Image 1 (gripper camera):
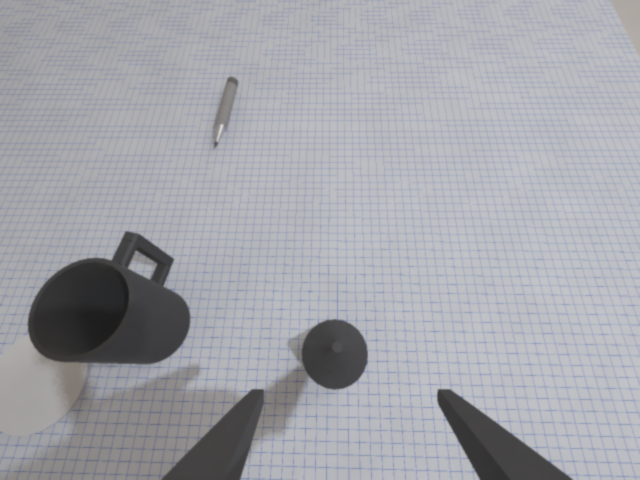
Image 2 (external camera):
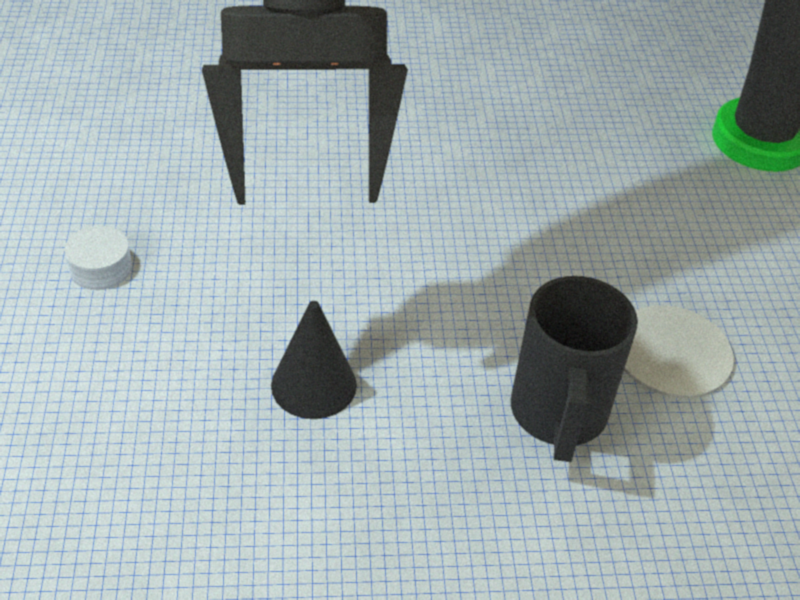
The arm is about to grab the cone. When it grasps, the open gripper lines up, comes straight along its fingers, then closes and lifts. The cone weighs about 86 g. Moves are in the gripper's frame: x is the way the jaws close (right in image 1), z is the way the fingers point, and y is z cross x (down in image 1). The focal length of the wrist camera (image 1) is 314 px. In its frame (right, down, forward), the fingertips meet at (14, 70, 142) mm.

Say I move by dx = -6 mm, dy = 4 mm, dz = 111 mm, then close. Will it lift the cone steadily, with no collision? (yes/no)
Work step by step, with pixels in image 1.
Open fingertips: (284, 326) and (381, 326)
Their height above the table: 50 mm
Way in: clear.
The fingers overlap it by 40 mm from their tips.
They meet a corner or a slope.
That's too steep for friction to hold.
Answer: no

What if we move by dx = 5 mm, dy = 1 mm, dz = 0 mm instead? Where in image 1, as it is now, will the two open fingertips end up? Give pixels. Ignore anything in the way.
(275, 398) and (449, 398)

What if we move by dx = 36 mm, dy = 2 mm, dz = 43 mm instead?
(340, 359) and (474, 358)
